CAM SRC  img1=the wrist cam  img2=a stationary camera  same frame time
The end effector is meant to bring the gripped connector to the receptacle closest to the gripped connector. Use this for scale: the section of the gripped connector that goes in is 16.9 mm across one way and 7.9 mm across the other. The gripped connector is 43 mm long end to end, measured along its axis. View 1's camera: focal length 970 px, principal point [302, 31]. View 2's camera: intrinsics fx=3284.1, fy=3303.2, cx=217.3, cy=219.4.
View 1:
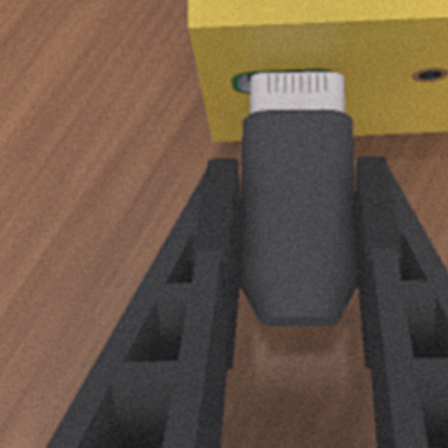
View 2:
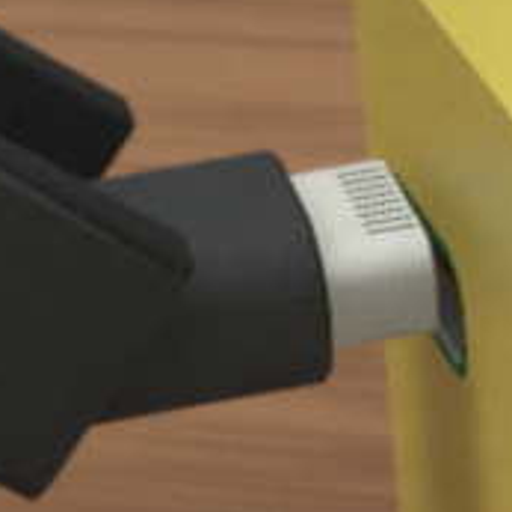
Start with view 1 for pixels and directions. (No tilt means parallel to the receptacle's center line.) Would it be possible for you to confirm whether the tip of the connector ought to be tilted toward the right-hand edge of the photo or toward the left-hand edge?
It ought to be tilted toward the left-hand edge.
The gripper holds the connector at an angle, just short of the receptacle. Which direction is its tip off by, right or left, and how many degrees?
Right, 2.5 degrees
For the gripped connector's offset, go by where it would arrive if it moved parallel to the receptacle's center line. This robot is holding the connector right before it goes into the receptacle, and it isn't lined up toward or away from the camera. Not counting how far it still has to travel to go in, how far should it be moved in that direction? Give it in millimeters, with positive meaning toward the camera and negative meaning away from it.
-4.0 mm
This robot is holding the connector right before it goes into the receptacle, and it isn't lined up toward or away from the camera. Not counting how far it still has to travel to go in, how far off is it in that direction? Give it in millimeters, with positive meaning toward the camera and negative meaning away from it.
+4.0 mm
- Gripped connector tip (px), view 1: [297, 80]
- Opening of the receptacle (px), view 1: [283, 81]
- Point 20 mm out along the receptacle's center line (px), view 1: [288, 184]
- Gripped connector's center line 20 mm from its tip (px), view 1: [298, 186]
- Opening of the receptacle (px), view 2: [427, 273]
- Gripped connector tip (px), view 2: [409, 243]
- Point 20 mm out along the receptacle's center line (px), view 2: [166, 327]
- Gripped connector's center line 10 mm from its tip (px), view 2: [276, 267]
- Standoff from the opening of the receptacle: 0.17 cm
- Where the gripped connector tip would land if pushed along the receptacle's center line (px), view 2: [432, 238]
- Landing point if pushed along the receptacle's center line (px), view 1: [296, 72]
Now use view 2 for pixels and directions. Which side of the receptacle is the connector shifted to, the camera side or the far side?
The camera side, 4.1 mm.
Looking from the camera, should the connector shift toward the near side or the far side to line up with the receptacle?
Far side
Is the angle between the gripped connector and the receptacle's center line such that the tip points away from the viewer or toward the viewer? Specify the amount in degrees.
2.2° toward
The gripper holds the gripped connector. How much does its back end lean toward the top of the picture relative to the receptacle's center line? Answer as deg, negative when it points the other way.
1.2
